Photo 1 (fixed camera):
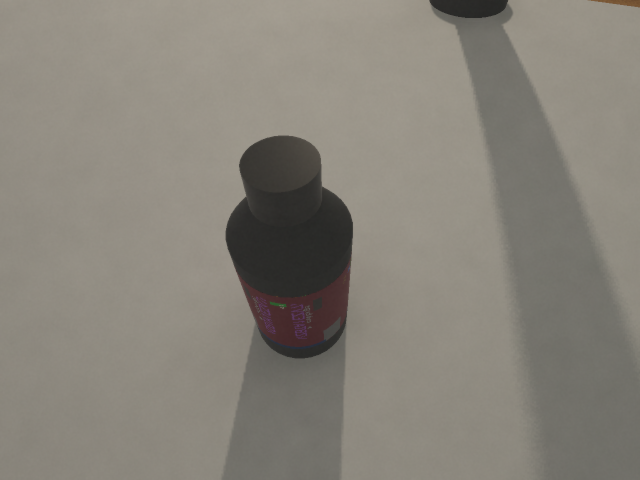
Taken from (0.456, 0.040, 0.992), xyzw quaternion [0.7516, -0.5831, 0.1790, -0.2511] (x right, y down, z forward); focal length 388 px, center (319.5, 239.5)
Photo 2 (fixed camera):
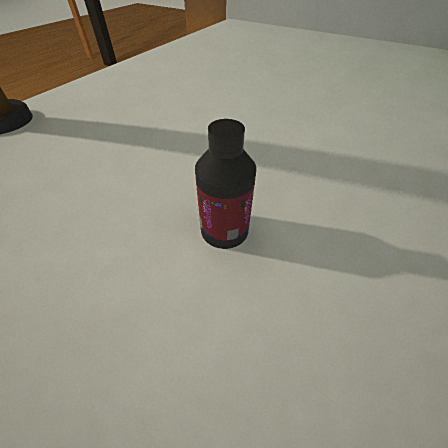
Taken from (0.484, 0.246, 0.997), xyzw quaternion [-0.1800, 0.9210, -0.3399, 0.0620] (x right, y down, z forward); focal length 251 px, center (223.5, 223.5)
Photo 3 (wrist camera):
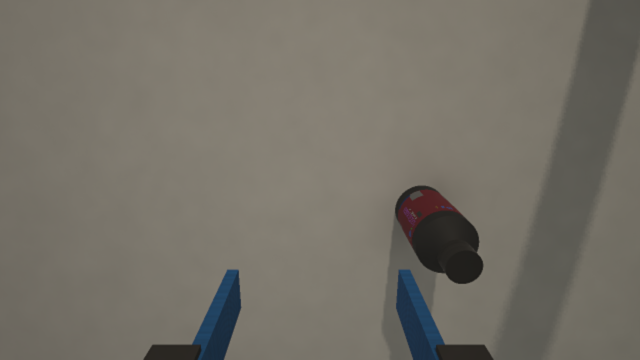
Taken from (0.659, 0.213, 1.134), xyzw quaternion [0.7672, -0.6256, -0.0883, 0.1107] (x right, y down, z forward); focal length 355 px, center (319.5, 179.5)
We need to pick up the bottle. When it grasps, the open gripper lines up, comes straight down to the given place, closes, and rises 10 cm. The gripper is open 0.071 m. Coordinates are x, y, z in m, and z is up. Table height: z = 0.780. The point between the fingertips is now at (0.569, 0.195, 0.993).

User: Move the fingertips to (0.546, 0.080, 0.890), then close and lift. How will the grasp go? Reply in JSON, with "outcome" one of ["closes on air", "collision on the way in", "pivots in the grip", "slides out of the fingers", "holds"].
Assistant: {"outcome": "holds"}

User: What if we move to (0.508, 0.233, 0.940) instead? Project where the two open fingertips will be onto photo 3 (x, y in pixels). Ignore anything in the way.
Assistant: (184, 311) and (295, 311)

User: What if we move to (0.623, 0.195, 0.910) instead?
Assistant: (280, 139) and (391, 139)

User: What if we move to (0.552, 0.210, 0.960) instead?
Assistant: (222, 274) and (350, 274)

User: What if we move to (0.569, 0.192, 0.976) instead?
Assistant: (252, 269) and (394, 269)
